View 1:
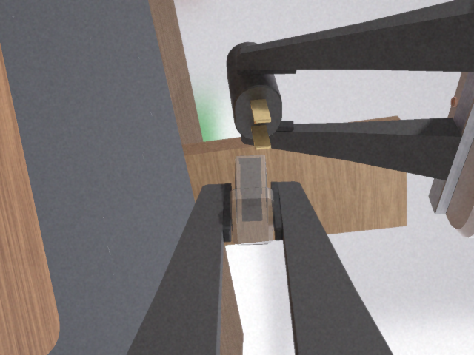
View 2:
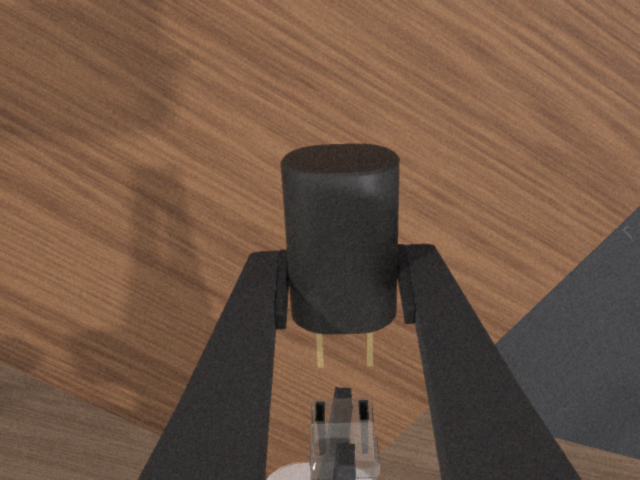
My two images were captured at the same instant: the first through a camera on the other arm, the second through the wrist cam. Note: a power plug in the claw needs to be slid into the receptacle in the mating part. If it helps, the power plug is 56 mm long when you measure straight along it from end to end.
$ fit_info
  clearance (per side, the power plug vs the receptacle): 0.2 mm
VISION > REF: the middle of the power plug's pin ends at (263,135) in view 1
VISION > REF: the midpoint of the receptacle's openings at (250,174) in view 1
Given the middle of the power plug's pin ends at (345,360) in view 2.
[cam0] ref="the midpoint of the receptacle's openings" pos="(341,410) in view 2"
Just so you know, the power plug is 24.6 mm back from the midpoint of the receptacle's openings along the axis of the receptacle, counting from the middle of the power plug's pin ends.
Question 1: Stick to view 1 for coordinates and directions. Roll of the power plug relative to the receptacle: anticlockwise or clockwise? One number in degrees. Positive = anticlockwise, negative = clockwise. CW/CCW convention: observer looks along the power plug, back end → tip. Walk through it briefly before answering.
Across its tip, its midline runs from (255,136) to (271,134)
Matched to the receptacle, that would run from (255,136) to (271,134)
So it's rolled about 0°
Answer: 0
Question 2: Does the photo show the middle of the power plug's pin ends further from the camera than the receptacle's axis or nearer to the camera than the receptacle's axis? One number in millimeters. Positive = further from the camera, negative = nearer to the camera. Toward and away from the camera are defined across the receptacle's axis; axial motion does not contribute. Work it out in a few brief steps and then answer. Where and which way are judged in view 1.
View 1: tip at (263,135), receptacle at (250,174)
View 2: tip at (345,360), receptacle at (341,410)
Let g be the gap along the axis, d the offset away from view 1's camera, and s the offset to the right in view 1
s ≈ 5.3 mm
In view 1 it looks 15.2 mm out along the axis: 0.67 g - 0.74 d + 0.02 s = 15.2
In view 2 it looks 1.6 mm across the axis (right is positive): 1.0 d - 0.04 s = 1.6
Solving: g = 24.5 mm, d = 1.8 mm
Answer: 1.8
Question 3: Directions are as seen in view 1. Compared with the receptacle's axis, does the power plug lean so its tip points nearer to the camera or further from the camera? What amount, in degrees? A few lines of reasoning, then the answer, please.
Tip at (263,135)
30 mm back along its center line: (253,95)
If it were straight, that would be at (260,93)
The difference has a component of 1.0 px further from the camera
At about 1.96 px/mm, that's 1.0 / 1.96 = 0.5 mm
Its back end leans asin(0.5 / 30) = 1° that way, so its tip points nearer to the camera
Answer: 1° nearer
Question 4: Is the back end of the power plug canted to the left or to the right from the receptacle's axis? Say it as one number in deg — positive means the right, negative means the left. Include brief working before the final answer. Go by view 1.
Tip at (263,135)
30 mm back along its center line: (253,95)
If it were straight, that would be at (260,93)
The difference has a component of 6.2 px to the left
At about 2.29 px/mm, that's 6.2 / 2.29 = 2.7 mm
Its back end leans asin(2.7 / 30) = 5° that way, so its tip points to the right
Answer: -5
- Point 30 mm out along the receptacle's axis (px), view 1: (248,124)
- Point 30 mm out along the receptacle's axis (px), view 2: (337,331)
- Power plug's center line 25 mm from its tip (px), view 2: (342,278)
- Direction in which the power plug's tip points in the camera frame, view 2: [0.04, 0.89, 0.46]
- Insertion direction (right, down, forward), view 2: [0.06, 0.84, 0.53]
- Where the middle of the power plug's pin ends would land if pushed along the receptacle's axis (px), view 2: (348,424)
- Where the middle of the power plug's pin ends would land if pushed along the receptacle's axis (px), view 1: (266,177)
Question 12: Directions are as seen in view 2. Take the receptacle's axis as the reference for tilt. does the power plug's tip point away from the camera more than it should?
no
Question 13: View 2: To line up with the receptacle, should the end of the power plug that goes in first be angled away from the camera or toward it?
away
